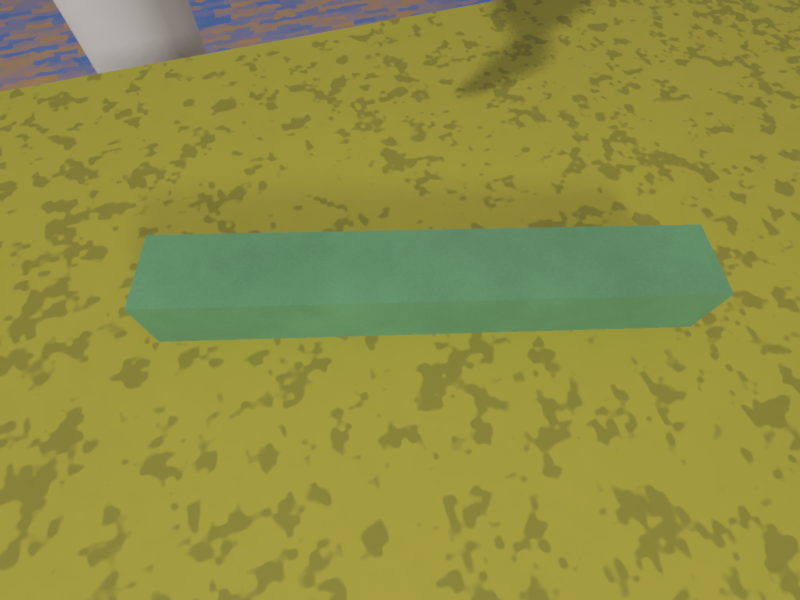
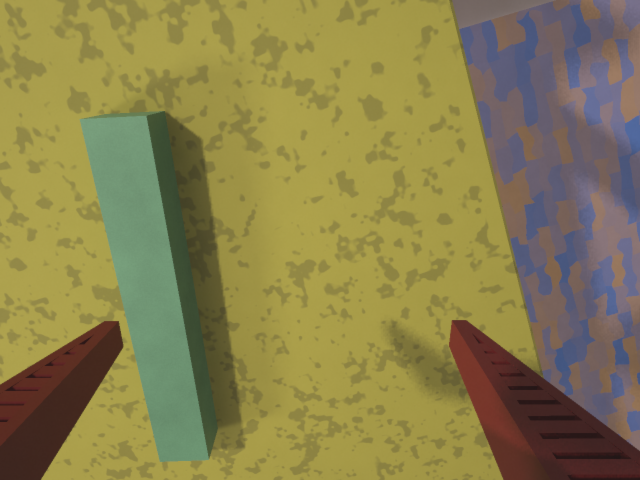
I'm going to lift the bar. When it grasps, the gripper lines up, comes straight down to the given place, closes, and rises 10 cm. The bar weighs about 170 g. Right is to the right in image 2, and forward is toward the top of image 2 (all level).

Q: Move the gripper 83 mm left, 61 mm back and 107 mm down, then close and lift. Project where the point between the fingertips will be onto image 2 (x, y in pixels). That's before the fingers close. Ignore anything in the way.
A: [152, 321]

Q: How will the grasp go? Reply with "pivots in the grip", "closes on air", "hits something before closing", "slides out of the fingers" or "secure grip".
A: closes on air

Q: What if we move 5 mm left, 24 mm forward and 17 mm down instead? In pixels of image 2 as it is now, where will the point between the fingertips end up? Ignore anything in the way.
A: [270, 232]

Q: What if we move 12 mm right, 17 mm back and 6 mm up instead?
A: [327, 397]

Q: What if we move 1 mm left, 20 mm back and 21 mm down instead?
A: [289, 349]

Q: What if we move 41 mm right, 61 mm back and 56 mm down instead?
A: [390, 381]

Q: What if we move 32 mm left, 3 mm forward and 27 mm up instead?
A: [129, 391]

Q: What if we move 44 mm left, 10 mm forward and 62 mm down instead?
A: [187, 226]

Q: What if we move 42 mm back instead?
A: [289, 447]

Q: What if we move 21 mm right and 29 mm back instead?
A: [356, 416]
